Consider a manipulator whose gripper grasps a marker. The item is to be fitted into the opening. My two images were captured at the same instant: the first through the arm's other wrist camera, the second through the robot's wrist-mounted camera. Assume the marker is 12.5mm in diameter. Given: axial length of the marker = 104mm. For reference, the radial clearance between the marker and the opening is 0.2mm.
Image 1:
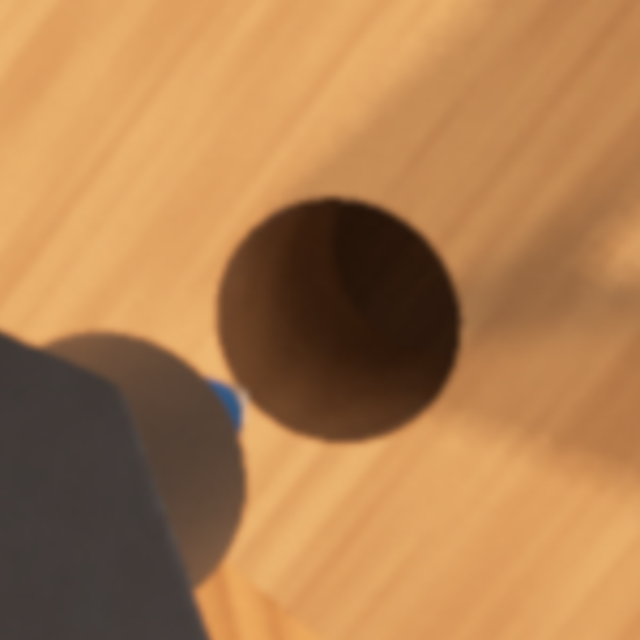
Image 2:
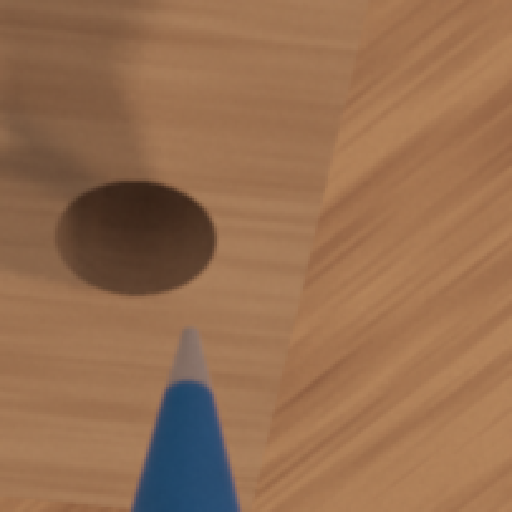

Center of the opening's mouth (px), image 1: (336, 320)
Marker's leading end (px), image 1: (235, 399)
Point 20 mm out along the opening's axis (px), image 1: (240, 388)
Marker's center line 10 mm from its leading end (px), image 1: (180, 431)
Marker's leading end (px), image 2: (190, 332)
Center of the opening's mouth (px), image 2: (136, 239)
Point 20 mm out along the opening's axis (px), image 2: (127, 476)
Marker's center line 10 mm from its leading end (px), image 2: (187, 456)
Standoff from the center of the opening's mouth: 7 mm
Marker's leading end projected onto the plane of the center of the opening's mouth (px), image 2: (190, 253)
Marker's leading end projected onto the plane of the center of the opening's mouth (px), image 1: (269, 374)

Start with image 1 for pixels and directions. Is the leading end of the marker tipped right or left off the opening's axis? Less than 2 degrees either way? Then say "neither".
neither

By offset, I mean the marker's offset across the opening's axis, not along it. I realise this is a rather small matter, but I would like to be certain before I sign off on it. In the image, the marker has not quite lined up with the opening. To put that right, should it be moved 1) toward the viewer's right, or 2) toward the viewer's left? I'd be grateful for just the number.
1

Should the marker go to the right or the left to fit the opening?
It should go to the right.

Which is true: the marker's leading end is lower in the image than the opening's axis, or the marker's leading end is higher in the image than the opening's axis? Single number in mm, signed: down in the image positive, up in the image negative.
3

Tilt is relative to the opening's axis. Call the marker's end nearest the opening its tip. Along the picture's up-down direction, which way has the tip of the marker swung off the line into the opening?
Downward

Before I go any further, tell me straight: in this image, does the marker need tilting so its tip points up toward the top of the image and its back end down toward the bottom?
Yes

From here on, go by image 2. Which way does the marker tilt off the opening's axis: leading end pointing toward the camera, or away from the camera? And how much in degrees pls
Toward, 1 degree

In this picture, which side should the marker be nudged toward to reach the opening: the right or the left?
It should be nudged toward the left.

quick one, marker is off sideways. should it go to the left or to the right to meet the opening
to the left
